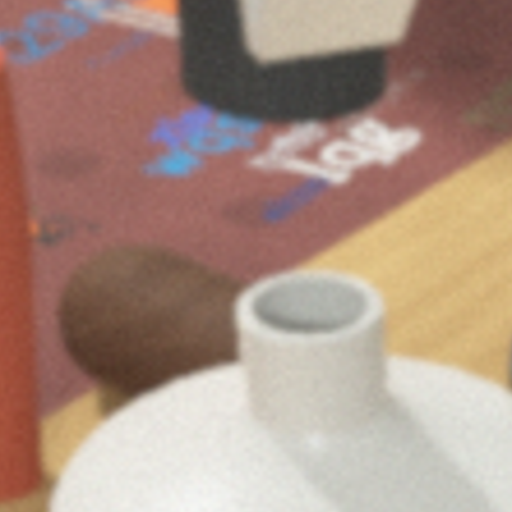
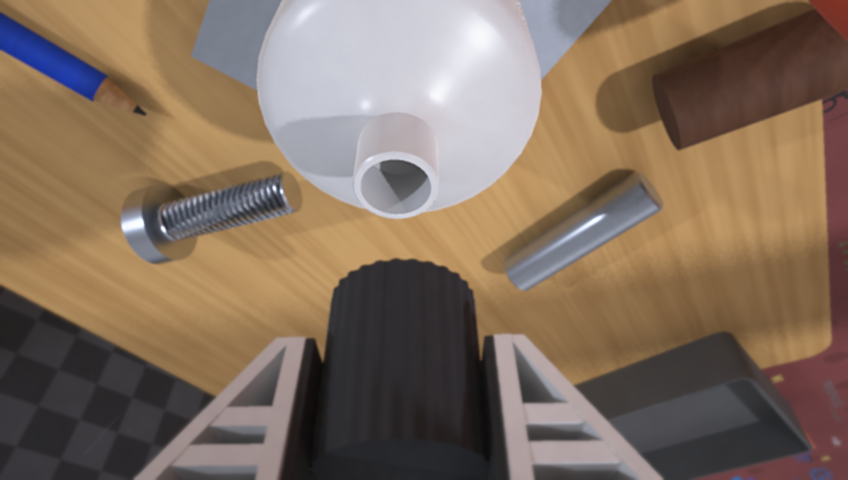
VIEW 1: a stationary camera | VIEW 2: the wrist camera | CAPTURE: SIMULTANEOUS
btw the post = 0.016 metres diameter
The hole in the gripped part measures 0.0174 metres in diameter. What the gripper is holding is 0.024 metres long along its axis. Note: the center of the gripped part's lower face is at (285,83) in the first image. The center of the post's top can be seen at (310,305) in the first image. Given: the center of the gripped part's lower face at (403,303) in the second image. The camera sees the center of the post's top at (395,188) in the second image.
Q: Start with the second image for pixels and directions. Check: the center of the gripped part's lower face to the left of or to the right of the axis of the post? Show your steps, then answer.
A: Leading end at (403,303), post at (395,188)
Gap along the axis ≈ 26.8 mm
Pushed straight on, it lands at (406,186)
Its miss has a component of 10.9 px to the right
Scale that way ≈ 5.42 px/mm
Offset = 10.9 / 5.42 = 2.0 mm
Answer: right
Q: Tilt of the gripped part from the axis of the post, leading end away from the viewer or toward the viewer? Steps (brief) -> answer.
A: If it were straight, the gripped part would be seen about 53° from end-on
It's seen about 55° from end-on
Its tail end leans 55 - 53 = 2° away from the viewer, so its leading end points toward the viewer
Answer: toward
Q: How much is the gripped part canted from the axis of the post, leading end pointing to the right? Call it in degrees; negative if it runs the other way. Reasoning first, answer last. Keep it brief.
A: Leading end at (403,303)
20 mm back along its center line: (401,439)
If it were straight, that would be at (399,436)
The difference has a component of 2.1 px to the right
At about 8.23 px/mm, that's 2.1 / 8.23 = 0.3 mm
Its tail end leans asin(0.3 / 20) = 1° that way, so its leading end points to the left
Answer: -1
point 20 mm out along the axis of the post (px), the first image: (298,148)
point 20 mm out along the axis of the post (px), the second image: (391,270)
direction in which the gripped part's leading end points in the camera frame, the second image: [-0.01, -0.75, 0.66]
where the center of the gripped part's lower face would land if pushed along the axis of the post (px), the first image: (301,297)
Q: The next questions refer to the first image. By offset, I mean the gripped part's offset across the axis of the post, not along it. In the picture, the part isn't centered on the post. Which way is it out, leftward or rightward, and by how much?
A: Leftward, 0.9 mm
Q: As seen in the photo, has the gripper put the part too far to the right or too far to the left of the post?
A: It has put it too far to the left.
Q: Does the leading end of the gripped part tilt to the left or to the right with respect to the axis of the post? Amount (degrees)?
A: left, 2 degrees
